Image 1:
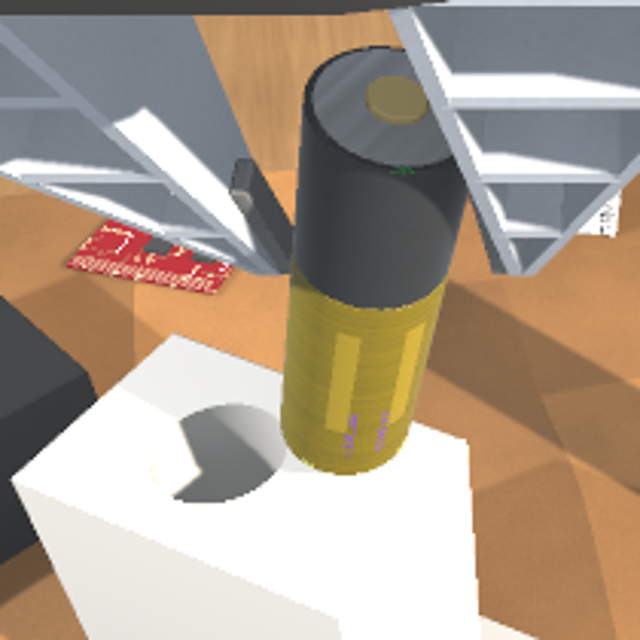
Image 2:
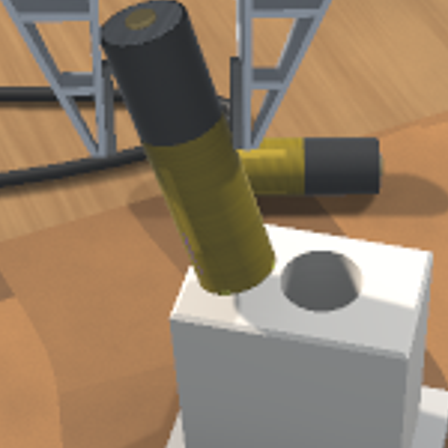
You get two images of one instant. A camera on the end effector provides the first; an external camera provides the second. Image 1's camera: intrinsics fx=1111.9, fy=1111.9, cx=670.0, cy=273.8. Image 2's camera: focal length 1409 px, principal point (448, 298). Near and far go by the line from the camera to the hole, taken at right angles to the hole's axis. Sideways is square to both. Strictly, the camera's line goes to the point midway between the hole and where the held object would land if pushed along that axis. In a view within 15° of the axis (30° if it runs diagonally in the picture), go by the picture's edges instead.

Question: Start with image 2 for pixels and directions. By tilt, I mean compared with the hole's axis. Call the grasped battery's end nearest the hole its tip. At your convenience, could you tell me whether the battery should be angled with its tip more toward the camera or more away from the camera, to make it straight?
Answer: Away
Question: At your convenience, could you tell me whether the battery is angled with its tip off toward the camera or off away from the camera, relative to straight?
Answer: Toward
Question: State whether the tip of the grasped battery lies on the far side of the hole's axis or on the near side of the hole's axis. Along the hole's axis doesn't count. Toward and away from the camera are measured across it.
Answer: Near side
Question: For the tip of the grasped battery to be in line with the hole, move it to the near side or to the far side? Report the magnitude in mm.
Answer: Far side, 2.9 mm
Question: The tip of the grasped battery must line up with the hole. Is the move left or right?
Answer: Right
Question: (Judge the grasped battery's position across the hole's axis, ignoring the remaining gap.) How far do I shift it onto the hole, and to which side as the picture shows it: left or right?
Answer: 19.2 mm to the right
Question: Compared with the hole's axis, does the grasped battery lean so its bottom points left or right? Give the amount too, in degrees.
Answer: Right, 14°
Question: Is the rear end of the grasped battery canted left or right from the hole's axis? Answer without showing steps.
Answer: Left
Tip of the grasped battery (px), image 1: (346, 420)
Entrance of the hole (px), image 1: (219, 452)
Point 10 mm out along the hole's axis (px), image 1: (206, 406)
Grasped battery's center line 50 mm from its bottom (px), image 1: (381, 199)
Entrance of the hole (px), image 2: (321, 280)
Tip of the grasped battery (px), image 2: (237, 269)
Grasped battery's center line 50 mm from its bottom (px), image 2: (166, 85)
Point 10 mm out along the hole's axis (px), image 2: (321, 251)
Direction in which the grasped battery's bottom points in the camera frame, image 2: [0.20, 0.74, 0.64]
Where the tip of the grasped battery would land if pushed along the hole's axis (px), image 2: (239, 292)
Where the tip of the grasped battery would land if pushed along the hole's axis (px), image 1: (352, 454)
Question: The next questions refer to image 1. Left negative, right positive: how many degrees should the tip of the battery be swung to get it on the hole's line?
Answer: 8°
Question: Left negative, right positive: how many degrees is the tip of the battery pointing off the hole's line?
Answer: -8°
